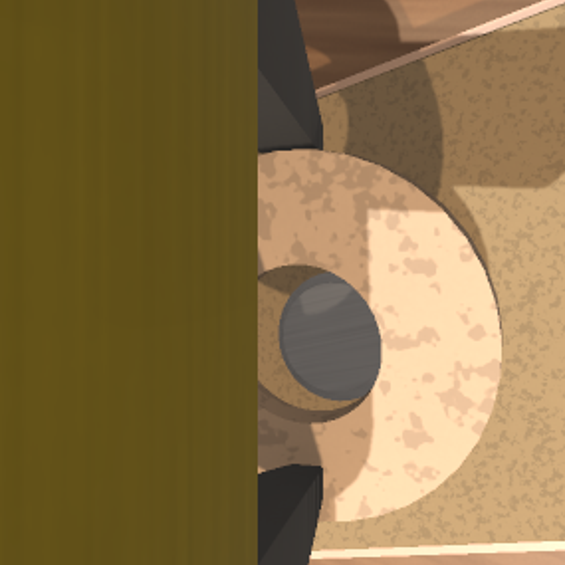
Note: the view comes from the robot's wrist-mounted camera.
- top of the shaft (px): (332, 337)
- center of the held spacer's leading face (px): (311, 336)
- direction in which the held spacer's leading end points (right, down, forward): [0.33, -0.21, 0.92]
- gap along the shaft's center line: 12.6 mm
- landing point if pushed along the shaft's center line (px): (340, 330)

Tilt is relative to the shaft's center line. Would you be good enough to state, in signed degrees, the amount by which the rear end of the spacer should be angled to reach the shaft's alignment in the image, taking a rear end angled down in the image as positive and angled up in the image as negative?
-10°

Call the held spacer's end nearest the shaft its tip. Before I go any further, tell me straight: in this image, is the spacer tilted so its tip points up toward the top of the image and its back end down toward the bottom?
Yes

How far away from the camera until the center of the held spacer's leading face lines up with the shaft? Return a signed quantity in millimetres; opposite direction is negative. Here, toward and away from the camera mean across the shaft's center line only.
1.8

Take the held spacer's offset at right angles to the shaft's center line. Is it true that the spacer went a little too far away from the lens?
No

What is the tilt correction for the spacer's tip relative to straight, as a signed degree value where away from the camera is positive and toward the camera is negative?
-3°

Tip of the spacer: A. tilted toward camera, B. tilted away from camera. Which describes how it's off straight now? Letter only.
B
